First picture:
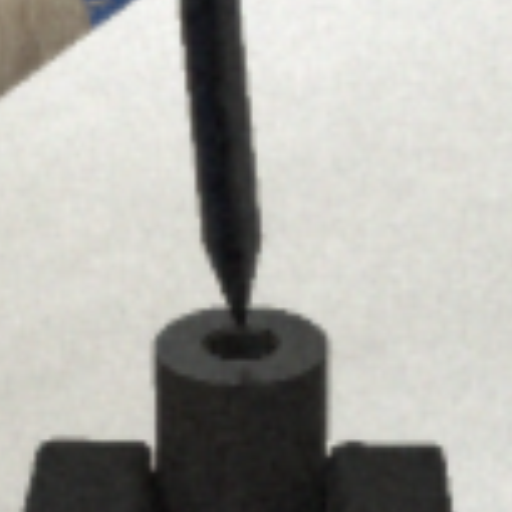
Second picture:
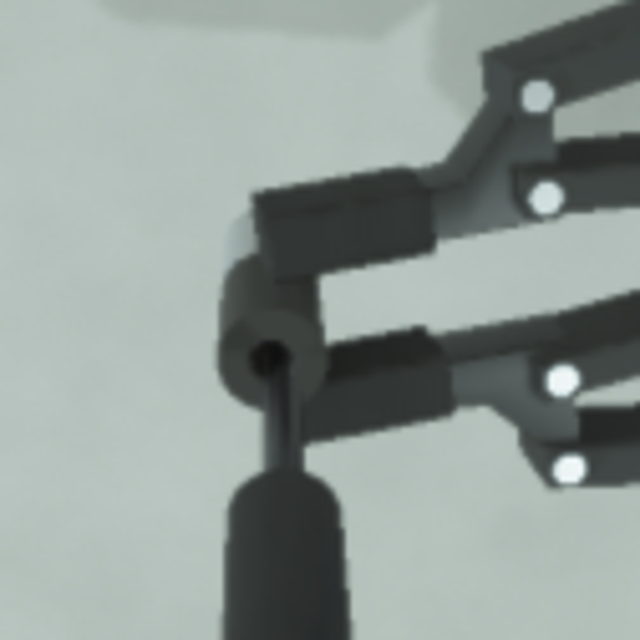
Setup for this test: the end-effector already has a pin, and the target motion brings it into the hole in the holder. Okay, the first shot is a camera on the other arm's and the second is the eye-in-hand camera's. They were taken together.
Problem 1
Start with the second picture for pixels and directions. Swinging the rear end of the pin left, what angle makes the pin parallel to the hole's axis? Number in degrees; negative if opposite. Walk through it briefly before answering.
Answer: Tip at [280, 366]
50 mm back along its center line: [285, 574]
If it were straight, that would be at [286, 538]
The difference has a component of 2.0 px left
At about 9.04 px/mm, that's 2.0 / 9.04 = 0.2 mm
Its rear end leans asin(0.2 / 50) = 0° that way
Final answer: 0
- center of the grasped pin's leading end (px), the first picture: [240, 326]
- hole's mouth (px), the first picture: [241, 342]
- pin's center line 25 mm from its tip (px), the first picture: [213, 50]
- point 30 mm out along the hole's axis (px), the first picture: [241, 14]
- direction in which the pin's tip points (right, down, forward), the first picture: [0.09, 0.97, 0.22]
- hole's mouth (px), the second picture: [271, 361]
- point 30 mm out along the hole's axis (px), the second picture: [273, 453]
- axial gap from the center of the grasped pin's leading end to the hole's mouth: 2.2 mm
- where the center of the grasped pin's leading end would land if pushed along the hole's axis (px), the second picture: [280, 360]
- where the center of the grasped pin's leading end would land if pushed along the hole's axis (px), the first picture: [240, 349]
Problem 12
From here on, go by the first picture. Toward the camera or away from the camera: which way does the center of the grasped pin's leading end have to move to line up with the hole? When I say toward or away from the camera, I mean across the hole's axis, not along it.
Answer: away
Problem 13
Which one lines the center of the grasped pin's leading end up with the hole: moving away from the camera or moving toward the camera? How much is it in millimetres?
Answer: away, 1.3 mm
